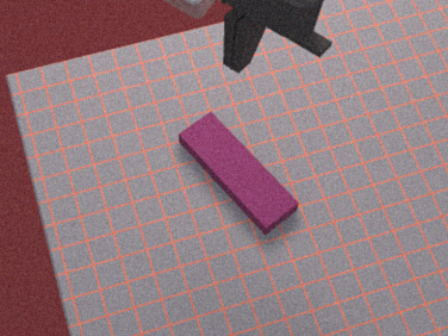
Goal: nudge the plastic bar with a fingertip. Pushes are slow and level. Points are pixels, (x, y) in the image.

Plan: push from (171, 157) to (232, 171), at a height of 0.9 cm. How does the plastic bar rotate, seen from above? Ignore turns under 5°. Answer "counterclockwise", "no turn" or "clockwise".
clockwise
